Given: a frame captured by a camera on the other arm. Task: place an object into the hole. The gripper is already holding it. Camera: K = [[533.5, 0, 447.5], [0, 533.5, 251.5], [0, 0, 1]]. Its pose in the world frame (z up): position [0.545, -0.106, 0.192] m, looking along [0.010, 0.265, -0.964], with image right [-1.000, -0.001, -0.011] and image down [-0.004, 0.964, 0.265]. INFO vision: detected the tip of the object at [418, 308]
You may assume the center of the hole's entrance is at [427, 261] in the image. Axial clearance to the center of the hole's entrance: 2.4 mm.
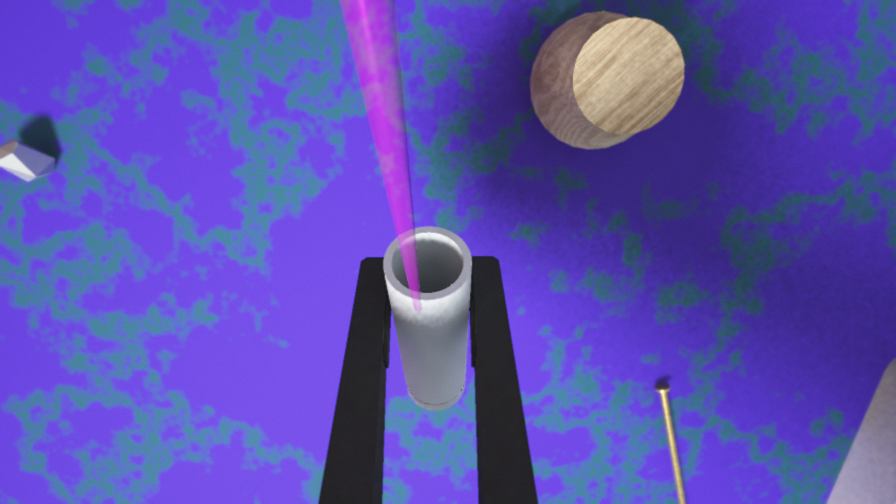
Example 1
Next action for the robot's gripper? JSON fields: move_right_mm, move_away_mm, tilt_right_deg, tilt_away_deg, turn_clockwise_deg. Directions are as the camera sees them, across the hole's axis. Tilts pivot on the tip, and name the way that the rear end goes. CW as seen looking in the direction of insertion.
{"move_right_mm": 2.3, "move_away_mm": 10.6, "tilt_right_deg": 2, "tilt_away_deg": -13, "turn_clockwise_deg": 0}
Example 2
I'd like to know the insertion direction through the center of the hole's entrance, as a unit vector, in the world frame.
[0.00, 0.76, -0.64]
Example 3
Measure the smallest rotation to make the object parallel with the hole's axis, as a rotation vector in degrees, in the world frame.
[-13, -2, -3]
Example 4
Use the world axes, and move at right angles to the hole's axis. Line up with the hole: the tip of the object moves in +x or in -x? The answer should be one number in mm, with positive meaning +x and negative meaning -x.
-1
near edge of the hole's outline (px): [430, 292]
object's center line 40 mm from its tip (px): [379, 74]
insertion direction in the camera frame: [0.01, 0.57, 0.82]
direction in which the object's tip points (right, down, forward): [0.07, 0.73, 0.68]
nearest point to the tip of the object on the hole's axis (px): [427, 254]
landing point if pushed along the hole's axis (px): [418, 315]
